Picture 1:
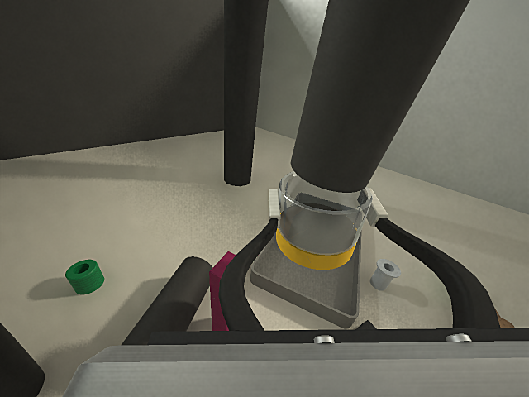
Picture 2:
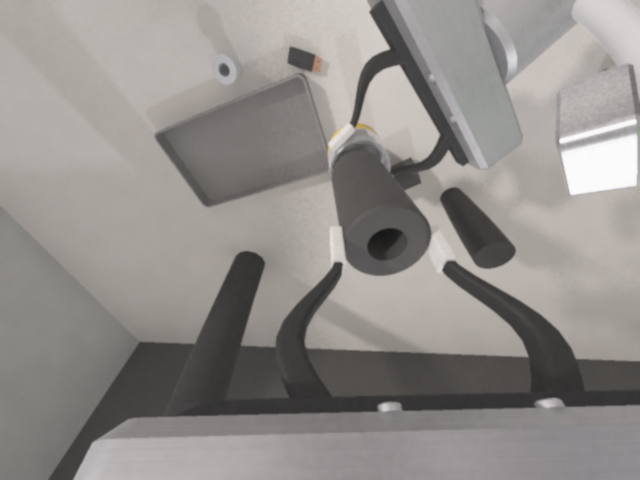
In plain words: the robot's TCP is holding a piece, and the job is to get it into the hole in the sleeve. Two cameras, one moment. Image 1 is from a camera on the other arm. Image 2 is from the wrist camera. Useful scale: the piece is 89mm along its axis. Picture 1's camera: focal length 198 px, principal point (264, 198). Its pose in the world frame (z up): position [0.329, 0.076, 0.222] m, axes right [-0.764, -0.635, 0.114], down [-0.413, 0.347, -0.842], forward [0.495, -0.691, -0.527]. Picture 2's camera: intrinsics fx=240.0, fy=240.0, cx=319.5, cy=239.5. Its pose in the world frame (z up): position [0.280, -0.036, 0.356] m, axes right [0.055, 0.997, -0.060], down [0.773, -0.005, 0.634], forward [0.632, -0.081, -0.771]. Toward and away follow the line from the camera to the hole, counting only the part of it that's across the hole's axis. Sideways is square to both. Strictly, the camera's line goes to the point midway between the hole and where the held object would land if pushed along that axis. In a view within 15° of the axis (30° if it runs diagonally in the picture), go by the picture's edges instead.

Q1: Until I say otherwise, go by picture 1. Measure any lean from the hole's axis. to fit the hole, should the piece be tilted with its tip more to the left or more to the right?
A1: right
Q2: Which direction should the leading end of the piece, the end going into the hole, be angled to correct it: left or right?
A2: right
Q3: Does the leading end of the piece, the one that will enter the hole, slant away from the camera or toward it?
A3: away
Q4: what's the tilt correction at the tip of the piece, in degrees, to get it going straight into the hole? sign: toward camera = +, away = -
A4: +4°
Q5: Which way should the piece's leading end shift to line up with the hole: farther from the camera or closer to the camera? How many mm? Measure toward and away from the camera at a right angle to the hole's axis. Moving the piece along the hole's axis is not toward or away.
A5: closer, 3 mm
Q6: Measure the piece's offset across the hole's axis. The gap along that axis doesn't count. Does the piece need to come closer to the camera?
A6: Yes.
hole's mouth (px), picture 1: (323, 186)
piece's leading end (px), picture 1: (328, 169)
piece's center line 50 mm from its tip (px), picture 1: (374, 49)
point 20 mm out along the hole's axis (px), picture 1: (331, 150)
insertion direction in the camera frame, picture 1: [-0.01, 0.84, 0.54]
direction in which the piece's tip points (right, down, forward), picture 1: [-0.13, 0.77, 0.62]
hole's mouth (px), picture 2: (360, 170)
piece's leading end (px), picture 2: (357, 177)
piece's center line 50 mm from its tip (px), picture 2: (370, 207)
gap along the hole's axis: 9 mm
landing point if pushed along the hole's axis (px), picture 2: (356, 171)
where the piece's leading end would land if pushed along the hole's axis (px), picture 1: (325, 184)
